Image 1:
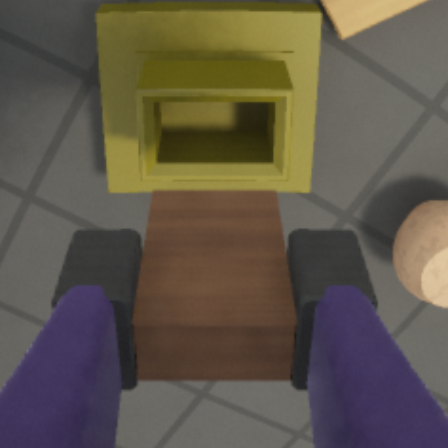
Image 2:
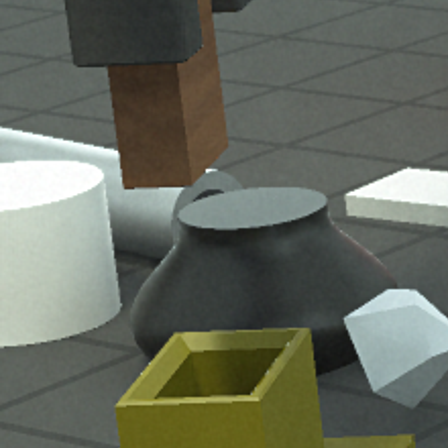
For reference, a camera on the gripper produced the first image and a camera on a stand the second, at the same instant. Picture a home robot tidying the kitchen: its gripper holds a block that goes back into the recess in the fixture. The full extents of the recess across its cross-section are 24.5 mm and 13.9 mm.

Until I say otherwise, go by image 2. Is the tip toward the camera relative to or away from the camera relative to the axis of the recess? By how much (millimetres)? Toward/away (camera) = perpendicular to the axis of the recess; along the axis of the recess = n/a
0.6 mm away
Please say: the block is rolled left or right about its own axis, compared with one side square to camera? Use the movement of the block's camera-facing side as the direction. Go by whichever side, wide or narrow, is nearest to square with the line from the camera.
Left
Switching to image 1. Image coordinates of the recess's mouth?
(214, 136)
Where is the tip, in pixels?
(214, 214)
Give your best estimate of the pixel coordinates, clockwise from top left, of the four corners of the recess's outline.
(152, 105), (276, 105), (273, 167), (155, 167)
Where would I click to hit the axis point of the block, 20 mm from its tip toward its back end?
(214, 282)
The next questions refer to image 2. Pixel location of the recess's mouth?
(215, 363)
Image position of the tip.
(177, 168)
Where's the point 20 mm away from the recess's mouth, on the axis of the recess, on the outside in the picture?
(198, 230)
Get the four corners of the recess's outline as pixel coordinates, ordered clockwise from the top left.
(189, 338), (282, 334), (241, 390), (144, 394)
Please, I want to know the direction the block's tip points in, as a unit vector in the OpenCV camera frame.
[0.05, 0.95, 0.30]
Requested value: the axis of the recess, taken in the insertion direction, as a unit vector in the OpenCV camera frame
[0.05, 0.95, 0.30]
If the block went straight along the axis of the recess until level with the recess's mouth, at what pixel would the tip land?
(202, 364)
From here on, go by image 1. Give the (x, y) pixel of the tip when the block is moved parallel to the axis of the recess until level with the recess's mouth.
(214, 145)
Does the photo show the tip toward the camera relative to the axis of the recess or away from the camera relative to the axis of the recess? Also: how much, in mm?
1.9 mm away
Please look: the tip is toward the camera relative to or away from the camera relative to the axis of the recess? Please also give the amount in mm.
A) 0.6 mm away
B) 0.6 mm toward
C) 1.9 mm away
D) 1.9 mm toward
C
